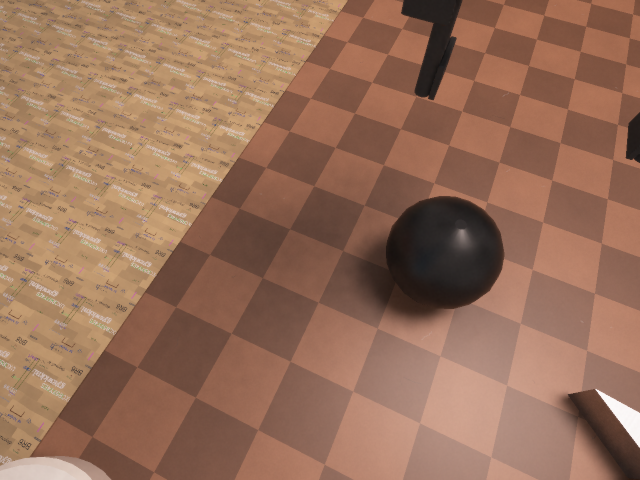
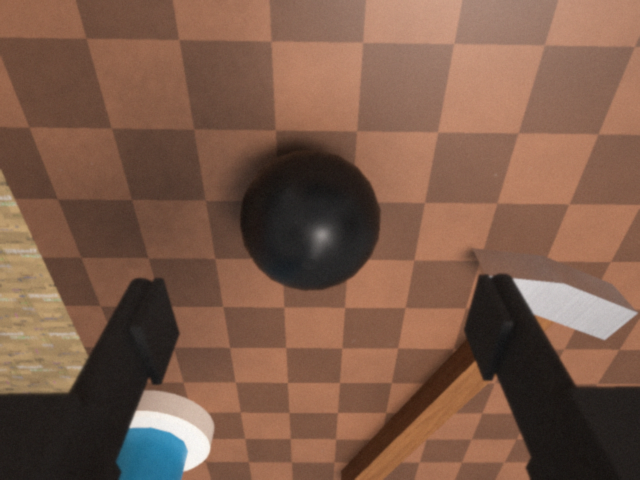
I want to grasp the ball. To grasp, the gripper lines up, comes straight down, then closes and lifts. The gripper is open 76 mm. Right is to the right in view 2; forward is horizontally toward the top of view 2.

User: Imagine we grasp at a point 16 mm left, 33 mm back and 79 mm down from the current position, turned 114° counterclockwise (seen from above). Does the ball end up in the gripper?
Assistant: Yes
